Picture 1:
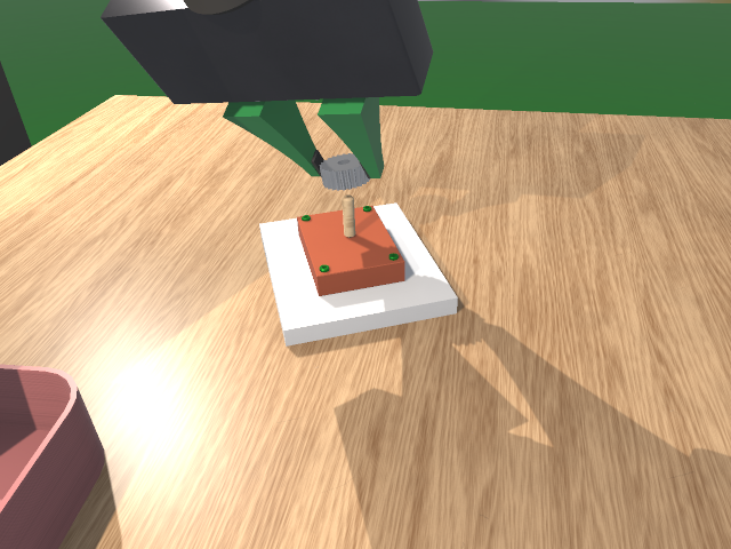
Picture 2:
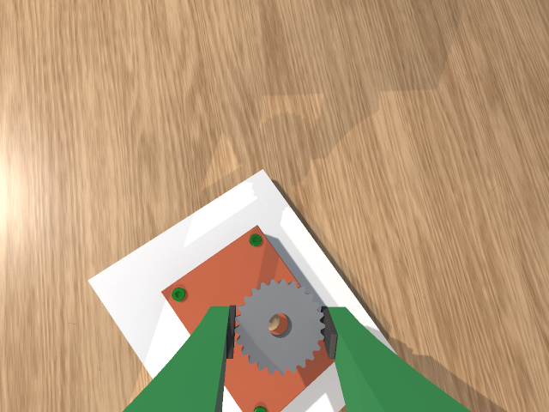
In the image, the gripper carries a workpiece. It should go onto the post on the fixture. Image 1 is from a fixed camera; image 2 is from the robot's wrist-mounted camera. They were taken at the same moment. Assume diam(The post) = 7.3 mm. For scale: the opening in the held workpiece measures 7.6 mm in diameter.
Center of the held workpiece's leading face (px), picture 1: (347,180)
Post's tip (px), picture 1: (347,196)
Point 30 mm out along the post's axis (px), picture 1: (345,150)
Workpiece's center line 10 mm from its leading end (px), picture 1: (344,164)
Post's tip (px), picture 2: (270,320)
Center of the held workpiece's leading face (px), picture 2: (277,323)
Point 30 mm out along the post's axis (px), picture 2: (290,328)
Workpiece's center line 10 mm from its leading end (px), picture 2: (279,325)
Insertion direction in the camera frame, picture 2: [-0.21, 0.23, 0.95]
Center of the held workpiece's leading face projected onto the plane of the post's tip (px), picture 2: (270,320)
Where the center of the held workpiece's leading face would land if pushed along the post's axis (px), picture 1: (347,196)
